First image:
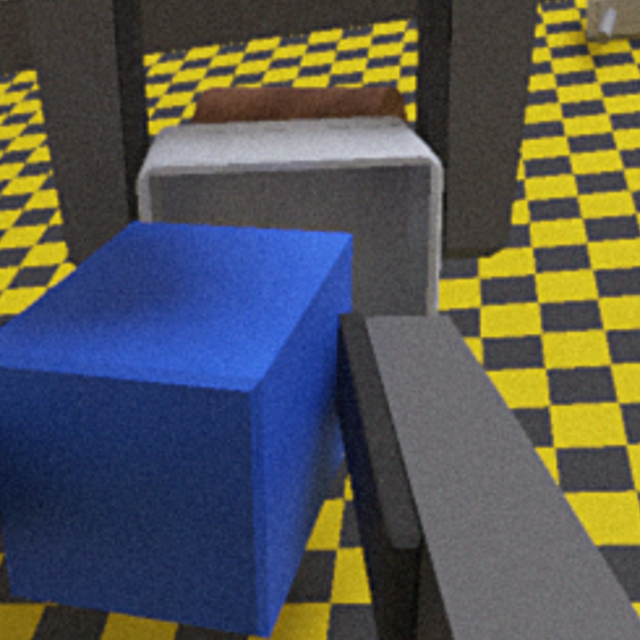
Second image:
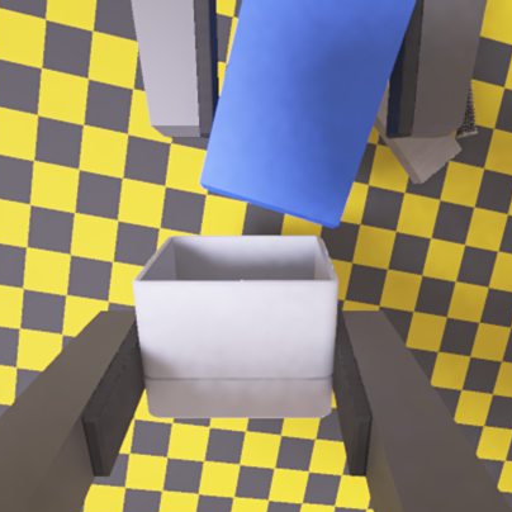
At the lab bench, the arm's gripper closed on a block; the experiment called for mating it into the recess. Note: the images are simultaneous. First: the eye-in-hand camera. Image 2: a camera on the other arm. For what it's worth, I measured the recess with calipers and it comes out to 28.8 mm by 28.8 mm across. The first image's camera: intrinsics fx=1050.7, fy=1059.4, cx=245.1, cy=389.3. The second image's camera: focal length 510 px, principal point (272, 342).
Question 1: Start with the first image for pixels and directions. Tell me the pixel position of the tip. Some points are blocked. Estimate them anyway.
(245, 330)
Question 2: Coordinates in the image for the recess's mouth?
(292, 305)
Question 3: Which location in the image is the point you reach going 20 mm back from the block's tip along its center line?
(177, 424)
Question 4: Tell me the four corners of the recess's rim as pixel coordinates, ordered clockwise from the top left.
(148, 175), (431, 164), (423, 423), (167, 433)
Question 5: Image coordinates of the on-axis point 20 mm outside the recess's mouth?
(303, 377)
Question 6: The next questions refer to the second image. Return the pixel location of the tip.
(269, 201)
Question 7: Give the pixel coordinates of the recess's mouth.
(240, 255)
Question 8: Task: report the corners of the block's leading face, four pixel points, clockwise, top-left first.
(203, 188), (217, 179), (321, 211), (332, 228)
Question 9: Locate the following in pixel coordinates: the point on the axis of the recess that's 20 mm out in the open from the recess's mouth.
(237, 132)
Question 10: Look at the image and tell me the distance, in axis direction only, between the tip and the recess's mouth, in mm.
9.4
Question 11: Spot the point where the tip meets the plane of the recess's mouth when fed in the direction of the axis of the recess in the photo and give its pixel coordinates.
(269, 256)
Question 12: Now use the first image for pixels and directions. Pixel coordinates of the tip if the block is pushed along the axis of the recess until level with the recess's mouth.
(244, 300)
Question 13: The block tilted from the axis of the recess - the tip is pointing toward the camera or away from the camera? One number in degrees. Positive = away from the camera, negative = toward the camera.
-2
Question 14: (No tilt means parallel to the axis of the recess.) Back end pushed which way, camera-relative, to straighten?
Toward the camera.
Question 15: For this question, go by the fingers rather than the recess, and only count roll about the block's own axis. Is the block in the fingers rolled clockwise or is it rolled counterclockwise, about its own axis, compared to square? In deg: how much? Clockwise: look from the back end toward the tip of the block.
0°
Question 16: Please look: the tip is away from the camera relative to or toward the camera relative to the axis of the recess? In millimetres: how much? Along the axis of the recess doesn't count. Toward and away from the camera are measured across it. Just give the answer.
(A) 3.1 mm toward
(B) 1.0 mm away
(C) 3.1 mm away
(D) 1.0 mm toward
D
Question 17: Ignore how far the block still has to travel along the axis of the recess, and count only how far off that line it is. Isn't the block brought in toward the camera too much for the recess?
Yes
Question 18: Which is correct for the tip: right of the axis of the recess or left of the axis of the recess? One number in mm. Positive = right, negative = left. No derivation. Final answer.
-5.1
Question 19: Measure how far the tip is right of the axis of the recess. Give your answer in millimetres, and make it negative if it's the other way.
-5.1
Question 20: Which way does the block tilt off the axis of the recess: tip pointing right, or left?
right
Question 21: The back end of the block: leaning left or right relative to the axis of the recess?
left
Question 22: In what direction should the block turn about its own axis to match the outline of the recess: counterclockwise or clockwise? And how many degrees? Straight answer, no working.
1° counterclockwise
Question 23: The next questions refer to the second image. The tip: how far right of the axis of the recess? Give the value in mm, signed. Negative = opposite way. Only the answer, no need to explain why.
5.1
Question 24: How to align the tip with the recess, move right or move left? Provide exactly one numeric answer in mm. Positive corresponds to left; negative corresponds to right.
5.1
